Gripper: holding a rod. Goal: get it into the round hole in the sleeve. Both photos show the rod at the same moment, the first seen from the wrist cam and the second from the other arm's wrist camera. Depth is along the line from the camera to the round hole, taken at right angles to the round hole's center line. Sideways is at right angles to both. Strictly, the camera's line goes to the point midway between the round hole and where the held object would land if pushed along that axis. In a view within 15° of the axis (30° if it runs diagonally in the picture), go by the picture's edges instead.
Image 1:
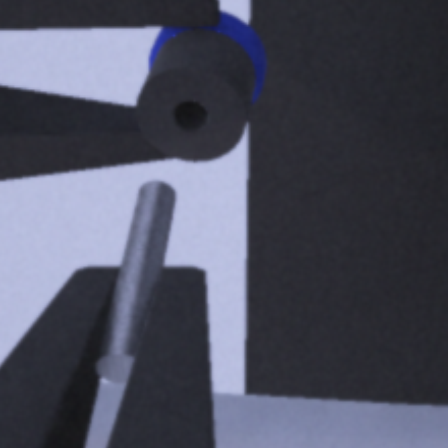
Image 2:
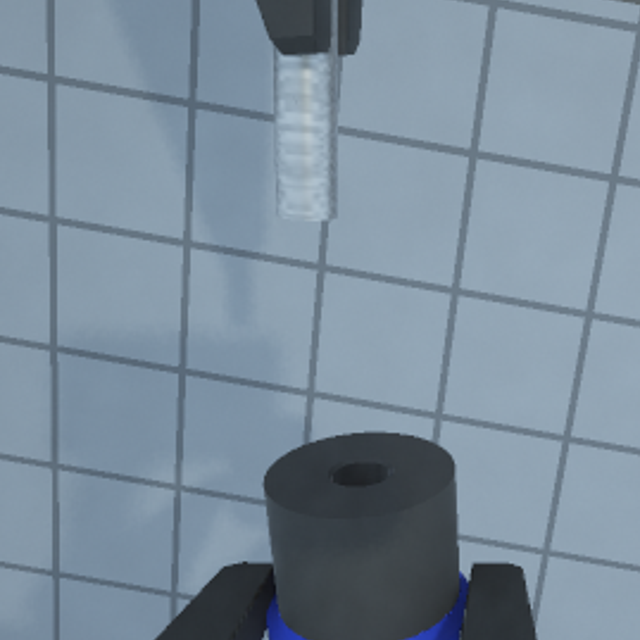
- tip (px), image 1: (157, 195)
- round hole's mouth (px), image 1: (190, 116)
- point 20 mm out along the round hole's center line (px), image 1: (169, 179)
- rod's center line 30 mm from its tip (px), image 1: (124, 349)
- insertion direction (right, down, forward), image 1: [0.06, -0.53, 0.84]
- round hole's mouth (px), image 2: (361, 471)
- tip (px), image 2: (307, 215)
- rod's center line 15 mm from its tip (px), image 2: (305, 59)
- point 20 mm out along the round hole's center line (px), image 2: (347, 300)
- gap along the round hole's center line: 28.8 mm
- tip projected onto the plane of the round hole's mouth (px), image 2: (330, 470)
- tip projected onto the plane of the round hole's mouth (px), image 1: (190, 100)

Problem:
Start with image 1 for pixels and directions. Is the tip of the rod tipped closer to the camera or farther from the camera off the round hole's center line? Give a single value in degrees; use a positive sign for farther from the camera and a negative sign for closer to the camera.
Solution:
-2

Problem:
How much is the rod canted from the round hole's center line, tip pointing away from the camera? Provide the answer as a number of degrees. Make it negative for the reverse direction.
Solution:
-2

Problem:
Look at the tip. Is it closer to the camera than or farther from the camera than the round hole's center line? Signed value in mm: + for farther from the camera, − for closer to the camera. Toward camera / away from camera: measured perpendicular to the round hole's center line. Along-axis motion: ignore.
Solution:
-3.3

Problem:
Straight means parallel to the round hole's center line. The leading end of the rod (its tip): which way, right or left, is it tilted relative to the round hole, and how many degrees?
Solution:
Left, 5°

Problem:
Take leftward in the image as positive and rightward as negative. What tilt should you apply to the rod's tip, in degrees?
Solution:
-5°

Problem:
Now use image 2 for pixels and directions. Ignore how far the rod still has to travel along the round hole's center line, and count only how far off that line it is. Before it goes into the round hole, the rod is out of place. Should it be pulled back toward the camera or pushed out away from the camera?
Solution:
Pulled back
